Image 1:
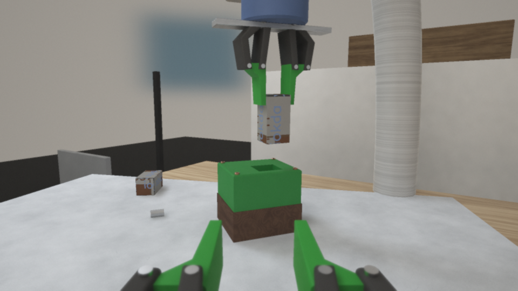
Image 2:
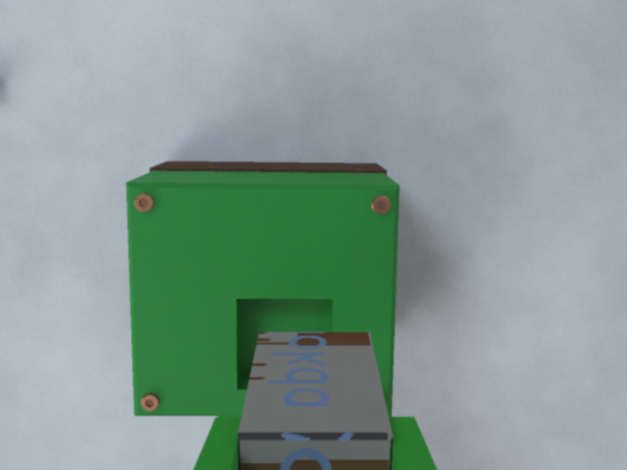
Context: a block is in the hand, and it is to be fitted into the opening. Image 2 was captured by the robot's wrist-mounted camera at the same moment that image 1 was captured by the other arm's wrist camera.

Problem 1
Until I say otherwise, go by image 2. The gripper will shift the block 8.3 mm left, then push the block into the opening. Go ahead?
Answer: No. Swing the block's rear end 3° toward the camera, pivoting on its tip. Then make that move, and guide it straight in.
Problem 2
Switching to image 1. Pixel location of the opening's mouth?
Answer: [266, 167]
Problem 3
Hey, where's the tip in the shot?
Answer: [273, 141]
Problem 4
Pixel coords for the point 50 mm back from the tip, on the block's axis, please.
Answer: [273, 97]
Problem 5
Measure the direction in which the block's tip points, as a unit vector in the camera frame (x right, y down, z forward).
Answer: [0.00, 0.98, 0.19]
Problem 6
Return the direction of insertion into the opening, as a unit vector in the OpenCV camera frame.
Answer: [0.00, 0.99, 0.14]
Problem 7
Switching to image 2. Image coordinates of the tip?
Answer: [314, 382]
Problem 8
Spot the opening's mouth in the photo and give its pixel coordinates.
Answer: [284, 344]
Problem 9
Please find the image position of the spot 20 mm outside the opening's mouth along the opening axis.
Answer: [283, 369]
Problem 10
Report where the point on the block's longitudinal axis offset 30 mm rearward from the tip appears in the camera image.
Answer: [314, 442]
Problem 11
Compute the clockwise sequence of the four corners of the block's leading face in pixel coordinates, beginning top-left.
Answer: [261, 332], [367, 332], [366, 430], [262, 430]
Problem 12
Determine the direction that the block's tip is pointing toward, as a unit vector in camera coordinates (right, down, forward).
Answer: [0.00, -0.23, 0.97]
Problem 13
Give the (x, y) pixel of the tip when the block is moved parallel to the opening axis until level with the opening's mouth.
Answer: [312, 344]
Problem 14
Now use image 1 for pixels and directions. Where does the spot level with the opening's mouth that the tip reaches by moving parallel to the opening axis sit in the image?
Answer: [272, 167]
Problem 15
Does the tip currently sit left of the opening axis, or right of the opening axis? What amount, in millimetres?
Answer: right, 7.5 mm
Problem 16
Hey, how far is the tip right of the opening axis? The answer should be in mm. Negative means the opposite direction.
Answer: 7.5
